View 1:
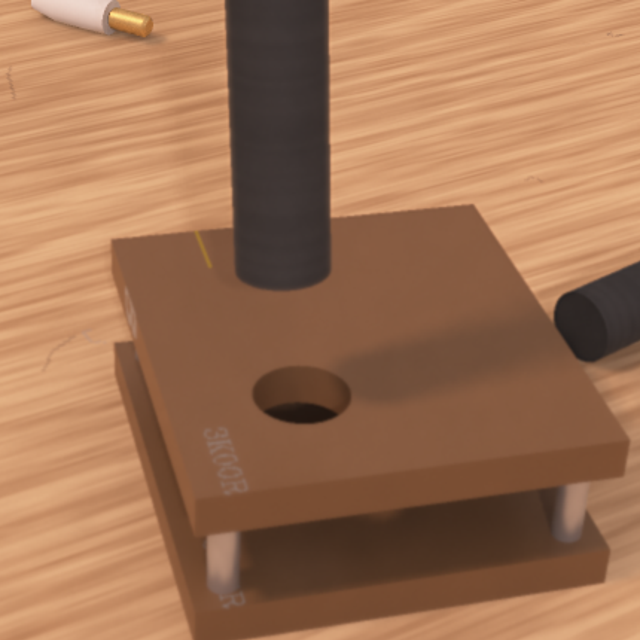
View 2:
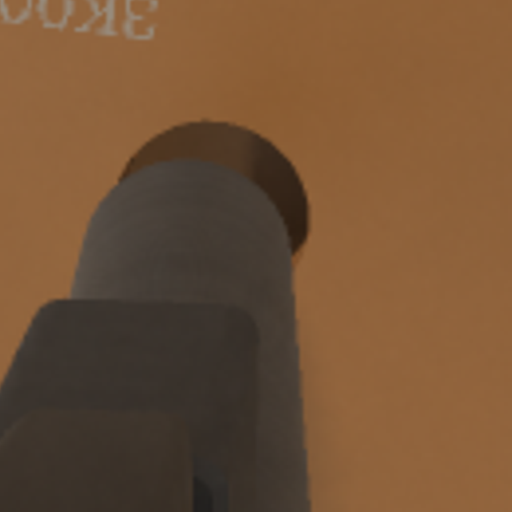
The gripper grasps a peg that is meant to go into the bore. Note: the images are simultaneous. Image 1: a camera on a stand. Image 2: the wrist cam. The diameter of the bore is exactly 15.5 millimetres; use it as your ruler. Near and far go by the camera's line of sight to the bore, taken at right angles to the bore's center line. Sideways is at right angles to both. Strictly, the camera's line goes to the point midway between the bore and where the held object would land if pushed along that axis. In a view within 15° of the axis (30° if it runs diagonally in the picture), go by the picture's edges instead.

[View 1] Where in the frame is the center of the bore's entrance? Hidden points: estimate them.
[301, 394]
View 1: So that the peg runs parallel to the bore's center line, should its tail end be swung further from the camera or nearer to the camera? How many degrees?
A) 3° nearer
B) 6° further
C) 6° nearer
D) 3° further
C
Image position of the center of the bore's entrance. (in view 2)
[211, 217]
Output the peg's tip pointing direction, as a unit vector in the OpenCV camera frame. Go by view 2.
[-0.07, -0.23, 0.97]
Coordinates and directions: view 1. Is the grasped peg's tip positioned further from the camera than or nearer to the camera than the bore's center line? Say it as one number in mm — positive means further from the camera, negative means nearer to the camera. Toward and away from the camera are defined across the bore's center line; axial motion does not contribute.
0.0
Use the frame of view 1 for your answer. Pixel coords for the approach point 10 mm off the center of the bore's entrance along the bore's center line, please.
[304, 341]
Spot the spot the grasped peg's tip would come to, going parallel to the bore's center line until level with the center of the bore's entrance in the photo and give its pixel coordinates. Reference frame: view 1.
[278, 393]
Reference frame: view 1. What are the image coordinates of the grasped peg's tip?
[283, 269]
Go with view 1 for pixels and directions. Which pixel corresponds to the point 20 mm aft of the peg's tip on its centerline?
[280, 143]
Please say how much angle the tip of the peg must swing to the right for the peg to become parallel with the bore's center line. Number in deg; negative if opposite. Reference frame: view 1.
-3
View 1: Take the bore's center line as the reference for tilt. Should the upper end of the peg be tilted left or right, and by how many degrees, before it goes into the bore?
Right, 3 degrees
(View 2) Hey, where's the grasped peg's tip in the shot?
[186, 260]
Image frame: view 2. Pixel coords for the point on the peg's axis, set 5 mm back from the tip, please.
[185, 282]
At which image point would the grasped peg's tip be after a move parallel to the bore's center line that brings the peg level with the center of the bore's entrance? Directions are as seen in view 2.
[227, 176]
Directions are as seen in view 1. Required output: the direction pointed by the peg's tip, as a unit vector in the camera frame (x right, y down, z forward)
[0.00, 0.88, 0.48]
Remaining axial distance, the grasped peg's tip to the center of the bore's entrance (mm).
22.7 mm
